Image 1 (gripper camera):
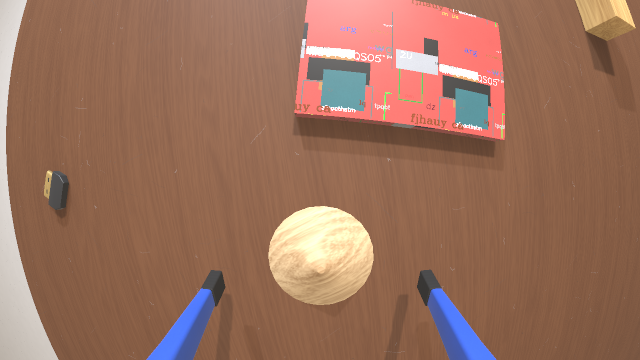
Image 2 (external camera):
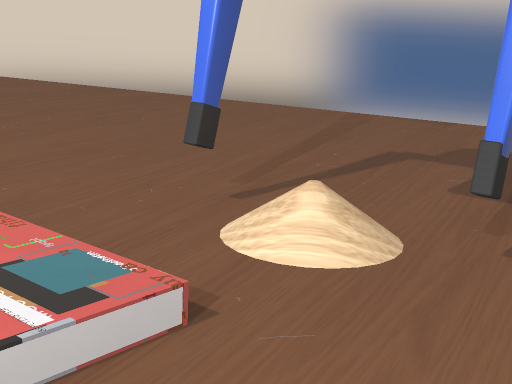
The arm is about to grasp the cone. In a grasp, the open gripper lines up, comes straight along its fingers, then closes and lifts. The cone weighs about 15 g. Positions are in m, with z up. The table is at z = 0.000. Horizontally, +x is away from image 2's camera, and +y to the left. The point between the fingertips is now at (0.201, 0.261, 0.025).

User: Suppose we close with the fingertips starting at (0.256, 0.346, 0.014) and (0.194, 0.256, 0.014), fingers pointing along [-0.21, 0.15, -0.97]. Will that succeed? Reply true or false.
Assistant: false
